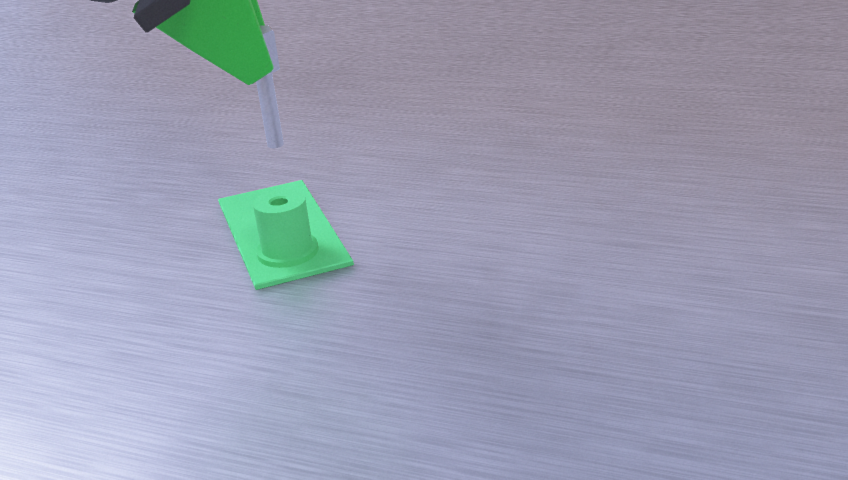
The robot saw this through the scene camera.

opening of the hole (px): (279, 200)
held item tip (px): (275, 144)
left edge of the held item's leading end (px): (267, 145)
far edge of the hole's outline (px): (278, 196)
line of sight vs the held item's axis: 65.0°
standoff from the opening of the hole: 0.0214 m
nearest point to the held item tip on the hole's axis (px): (270, 148)
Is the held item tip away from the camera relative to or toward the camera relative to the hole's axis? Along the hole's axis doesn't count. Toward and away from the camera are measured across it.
away
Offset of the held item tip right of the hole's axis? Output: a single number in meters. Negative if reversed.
0.0022
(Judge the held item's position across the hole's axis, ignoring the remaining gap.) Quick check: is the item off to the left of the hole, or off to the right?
It's off to the right.
